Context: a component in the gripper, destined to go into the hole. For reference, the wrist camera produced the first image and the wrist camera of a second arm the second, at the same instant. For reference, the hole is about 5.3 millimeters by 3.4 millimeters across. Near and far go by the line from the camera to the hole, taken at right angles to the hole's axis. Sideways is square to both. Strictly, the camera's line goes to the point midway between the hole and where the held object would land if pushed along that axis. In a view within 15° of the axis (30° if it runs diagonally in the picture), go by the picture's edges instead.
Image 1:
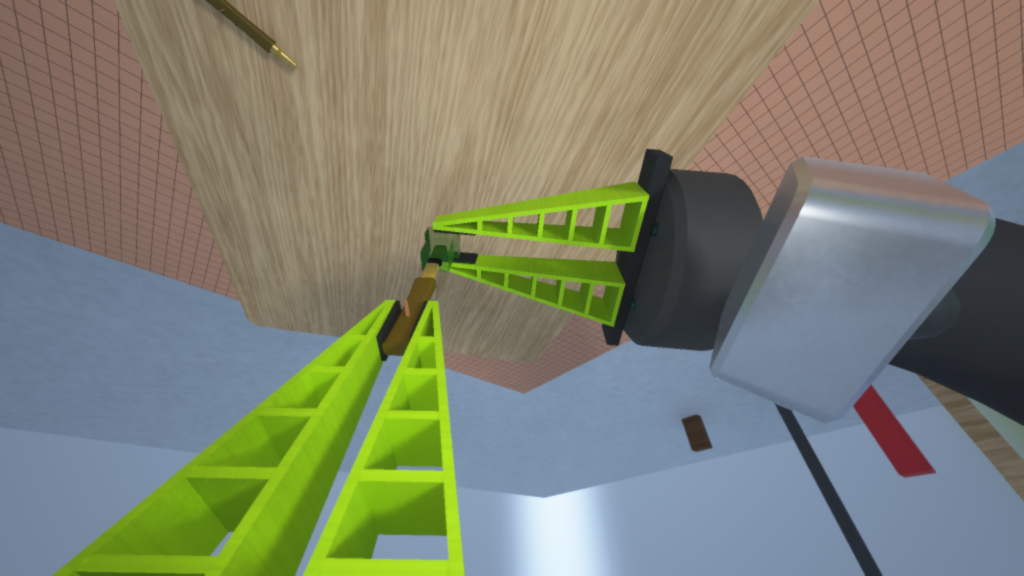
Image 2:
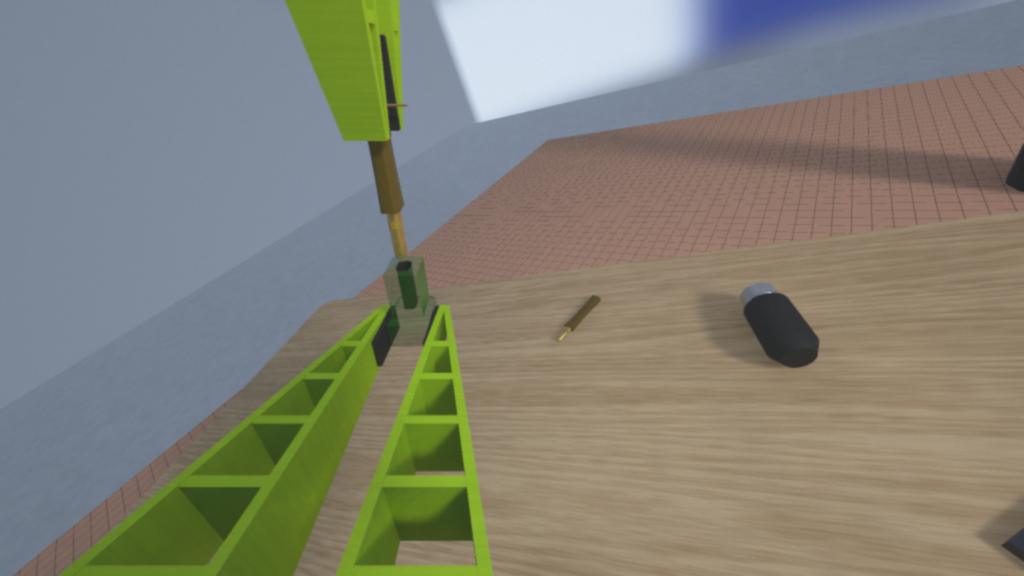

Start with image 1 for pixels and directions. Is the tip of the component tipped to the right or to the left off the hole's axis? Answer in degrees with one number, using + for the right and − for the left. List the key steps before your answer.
Tip at (433, 266)
30 mm back along its center line: (413, 312)
If it were straight, that would be at (413, 312)
The difference has a component of 0.0 px to the left
At about 3.42 px/mm, that's 0.0 / 3.42 = 0.0 mm
Its rear end leans asin(0.0 / 30) = 0° that way
=> 0
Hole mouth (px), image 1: (434, 262)
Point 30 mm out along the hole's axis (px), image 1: (415, 306)
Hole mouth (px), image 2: (403, 265)
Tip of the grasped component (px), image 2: (401, 255)
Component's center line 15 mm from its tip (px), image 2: (390, 198)
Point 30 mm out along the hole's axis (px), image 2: (380, 146)
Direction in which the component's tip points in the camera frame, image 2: [0.00, 0.84, 0.55]
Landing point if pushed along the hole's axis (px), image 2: (403, 265)
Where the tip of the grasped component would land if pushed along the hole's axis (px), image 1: (434, 262)
